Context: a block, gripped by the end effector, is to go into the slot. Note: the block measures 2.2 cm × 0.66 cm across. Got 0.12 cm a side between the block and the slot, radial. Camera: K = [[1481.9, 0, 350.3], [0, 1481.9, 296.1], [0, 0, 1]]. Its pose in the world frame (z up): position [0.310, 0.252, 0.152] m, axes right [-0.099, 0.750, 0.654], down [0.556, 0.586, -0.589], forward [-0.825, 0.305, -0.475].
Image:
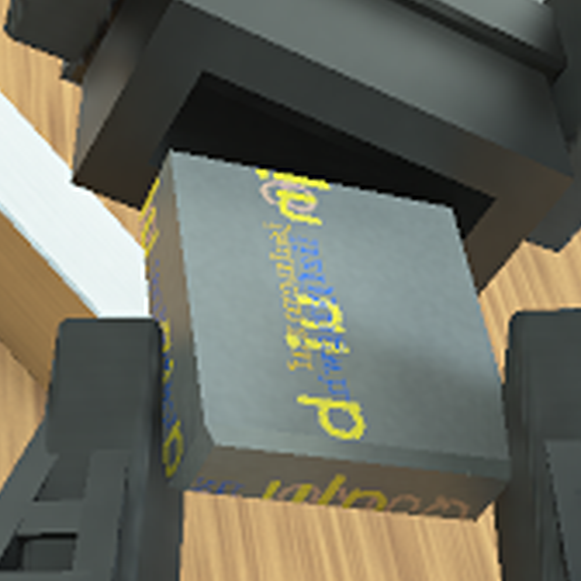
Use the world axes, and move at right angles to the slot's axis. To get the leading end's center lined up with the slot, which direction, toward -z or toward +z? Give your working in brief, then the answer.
Move to the right ≈ 2.2 mm, along [-0.15, 0.72, 0.68]
Move further from the camera ≈ -0.5 mm, along [-0.14, 0.67, -0.73]
z: 2.2 × 0.68 + -0.5 × -0.73 = 1.9 mm
Answer: +z

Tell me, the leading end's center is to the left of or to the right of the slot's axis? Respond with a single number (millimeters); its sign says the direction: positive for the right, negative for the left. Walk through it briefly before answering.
Leading end at x=297, y=203, slot at x=325, y=181
Gap along the axis ≈ 1.8 mm
Pushed straight in, it lands at x=296, y=188
Its miss has a component of 29.5 px to the left
Scale that way ≈ 13.55 px/mm
Offset = 29.5 / 13.55 = 2.2 mm
Answer: -2.2

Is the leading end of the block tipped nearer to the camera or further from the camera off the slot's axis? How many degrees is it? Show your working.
Leading end at x=297, y=203
20 mm back along its center line: x=341, y=424
If it were straight, that would be at x=308, y=401
The difference has a component of 29.1 px further from the camera
At about 10.85 px/mm, that's 29.1 / 10.85 = 2.7 mm
Its rear end leans asin(2.7 / 20) = 8° that way, so its leading end points nearer to the camera
Answer: 8° nearer

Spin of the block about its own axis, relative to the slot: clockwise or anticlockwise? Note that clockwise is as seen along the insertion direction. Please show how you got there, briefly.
Across its leading end, its midline runs from x=165, y=178 to x=419, y=227
Matched to the slot, that would run from x=171, y=166 to x=411, y=237
So it's rolled about 7° anticlockwise
Answer: Anticlockwise

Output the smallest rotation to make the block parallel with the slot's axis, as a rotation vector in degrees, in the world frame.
[0, -2, -10]

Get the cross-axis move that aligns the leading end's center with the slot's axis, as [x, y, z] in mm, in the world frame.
[-0.3, 1.2, 1.8]

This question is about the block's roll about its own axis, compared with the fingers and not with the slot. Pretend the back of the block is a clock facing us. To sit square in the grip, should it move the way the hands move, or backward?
It should move backward, 25°.

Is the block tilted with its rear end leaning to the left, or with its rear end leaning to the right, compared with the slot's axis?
Right

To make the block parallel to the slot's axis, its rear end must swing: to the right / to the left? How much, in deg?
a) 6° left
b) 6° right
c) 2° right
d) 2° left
a

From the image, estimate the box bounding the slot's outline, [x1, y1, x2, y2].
[147, 69, 497, 279]

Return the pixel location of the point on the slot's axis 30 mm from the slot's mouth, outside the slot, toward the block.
x=350, y=493

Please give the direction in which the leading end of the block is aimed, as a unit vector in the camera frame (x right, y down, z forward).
[-0.17, -0.75, 0.64]
